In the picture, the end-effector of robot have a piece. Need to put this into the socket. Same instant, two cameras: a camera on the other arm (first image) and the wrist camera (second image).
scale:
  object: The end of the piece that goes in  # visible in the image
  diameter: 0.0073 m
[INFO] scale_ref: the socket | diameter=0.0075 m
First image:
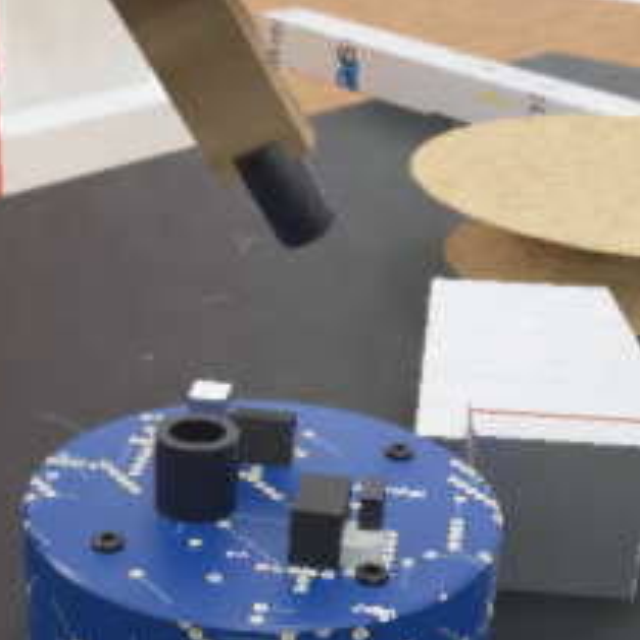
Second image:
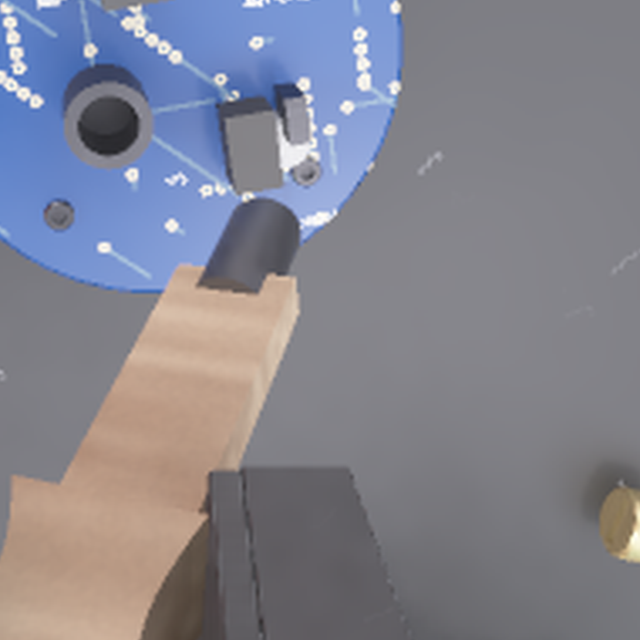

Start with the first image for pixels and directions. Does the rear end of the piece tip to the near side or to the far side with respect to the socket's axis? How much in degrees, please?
Near side, 10 degrees
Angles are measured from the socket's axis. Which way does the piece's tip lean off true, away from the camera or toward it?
Away
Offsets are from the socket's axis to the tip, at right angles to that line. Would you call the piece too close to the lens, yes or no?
Yes
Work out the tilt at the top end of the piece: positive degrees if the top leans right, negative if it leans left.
-30°
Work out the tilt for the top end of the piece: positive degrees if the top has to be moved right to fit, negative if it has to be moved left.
+30°
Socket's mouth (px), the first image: (197, 431)
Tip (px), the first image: (308, 229)
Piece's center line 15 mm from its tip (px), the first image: (246, 122)
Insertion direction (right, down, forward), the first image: [-0.02, 0.87, 0.49]
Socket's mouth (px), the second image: (108, 126)
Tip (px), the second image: (267, 225)
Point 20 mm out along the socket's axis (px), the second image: (119, 176)
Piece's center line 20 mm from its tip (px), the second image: (202, 364)
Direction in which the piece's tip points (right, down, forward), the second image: [0.35, -0.52, 0.77]
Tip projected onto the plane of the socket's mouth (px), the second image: (223, 142)
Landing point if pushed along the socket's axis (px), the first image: (295, 458)
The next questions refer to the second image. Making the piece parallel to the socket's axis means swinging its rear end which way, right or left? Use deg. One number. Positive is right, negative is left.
30
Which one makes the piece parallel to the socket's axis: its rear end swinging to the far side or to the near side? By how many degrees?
Near side, 10 degrees
